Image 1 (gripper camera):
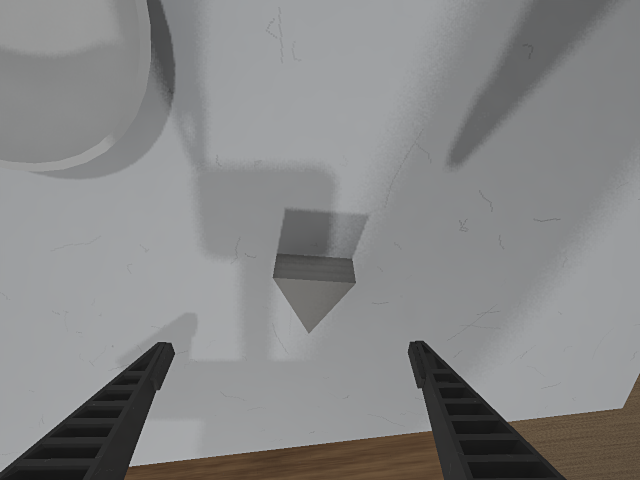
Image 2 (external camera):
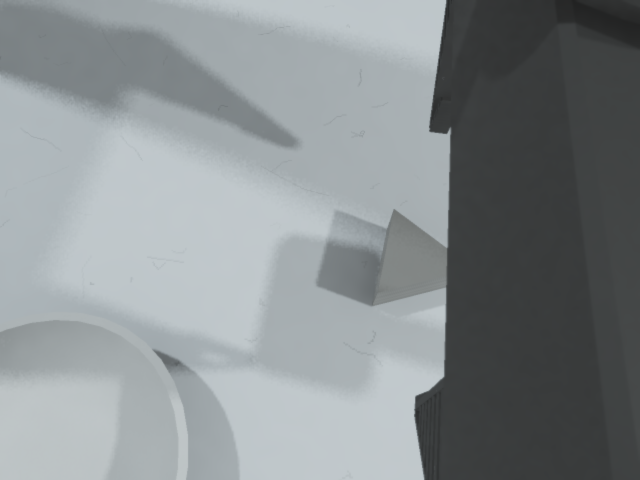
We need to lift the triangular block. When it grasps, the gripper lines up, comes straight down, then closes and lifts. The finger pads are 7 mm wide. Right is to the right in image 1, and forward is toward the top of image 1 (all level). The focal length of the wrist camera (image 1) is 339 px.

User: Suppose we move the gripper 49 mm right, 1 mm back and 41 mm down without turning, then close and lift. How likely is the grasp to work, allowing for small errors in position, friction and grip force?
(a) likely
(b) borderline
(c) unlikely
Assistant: c

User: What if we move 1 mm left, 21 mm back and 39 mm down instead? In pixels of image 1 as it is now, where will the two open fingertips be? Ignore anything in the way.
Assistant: [207, 314] and [384, 313]

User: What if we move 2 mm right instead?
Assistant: [179, 347] and [413, 346]

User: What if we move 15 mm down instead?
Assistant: [186, 320] and [401, 319]

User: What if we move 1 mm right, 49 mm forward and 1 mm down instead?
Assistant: [143, 246] and [432, 245]

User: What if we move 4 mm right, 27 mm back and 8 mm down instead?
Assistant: [202, 371] and [405, 370]

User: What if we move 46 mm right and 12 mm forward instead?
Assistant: [286, 325] and [531, 323]
